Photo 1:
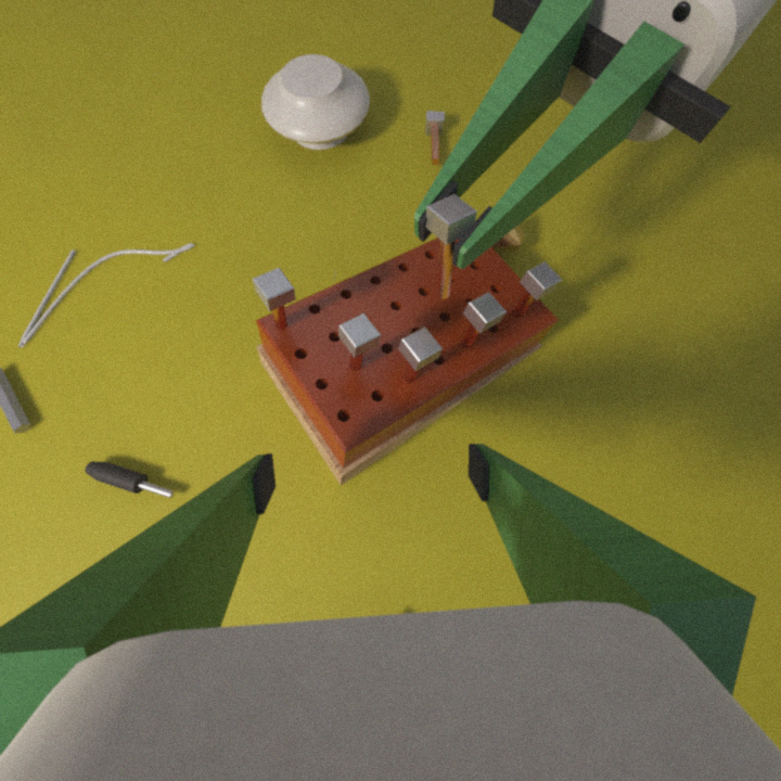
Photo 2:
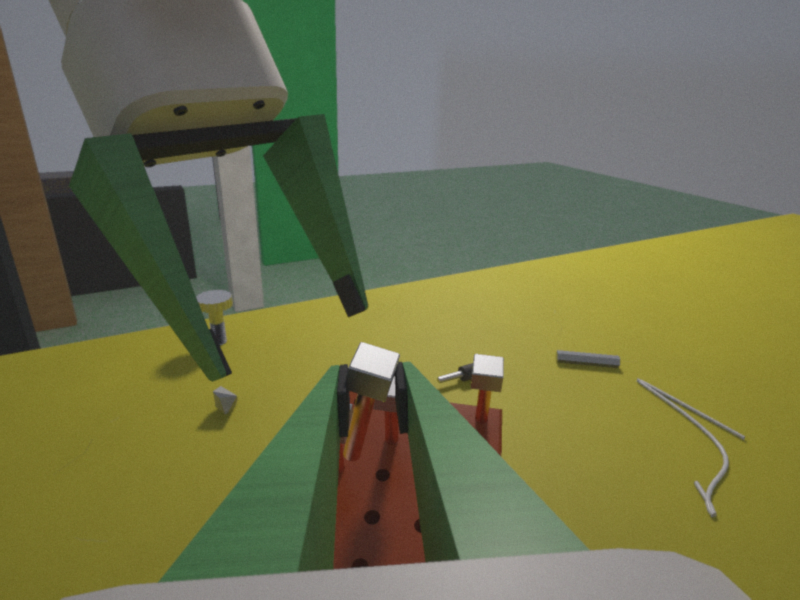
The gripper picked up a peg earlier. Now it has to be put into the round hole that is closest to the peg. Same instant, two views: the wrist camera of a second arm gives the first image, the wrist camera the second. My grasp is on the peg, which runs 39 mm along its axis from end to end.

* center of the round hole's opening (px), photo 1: (416, 332)
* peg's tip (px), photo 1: (443, 294)
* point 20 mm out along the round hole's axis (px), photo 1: (425, 307)
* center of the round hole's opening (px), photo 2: (372, 517)
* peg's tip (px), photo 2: (351, 454)
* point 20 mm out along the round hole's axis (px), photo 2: (370, 481)
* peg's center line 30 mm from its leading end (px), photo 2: (369, 383)
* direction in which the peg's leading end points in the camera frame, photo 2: [-0.21, 0.82, 0.53]
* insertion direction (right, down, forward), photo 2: [0.00, 0.83, 0.56]
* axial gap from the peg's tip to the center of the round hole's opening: 3.41 cm
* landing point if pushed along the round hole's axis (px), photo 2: (357, 518)
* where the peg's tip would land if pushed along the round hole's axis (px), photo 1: (425, 338)

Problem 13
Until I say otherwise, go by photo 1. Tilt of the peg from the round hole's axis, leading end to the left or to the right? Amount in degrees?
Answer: right, 12 deg

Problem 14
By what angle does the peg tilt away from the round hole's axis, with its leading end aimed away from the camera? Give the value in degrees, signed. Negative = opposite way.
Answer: -4

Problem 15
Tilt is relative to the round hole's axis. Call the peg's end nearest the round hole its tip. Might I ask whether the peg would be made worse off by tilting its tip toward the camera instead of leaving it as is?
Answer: Yes

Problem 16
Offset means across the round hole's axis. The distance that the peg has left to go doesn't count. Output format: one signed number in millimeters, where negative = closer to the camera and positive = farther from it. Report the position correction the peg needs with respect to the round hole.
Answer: 1.6
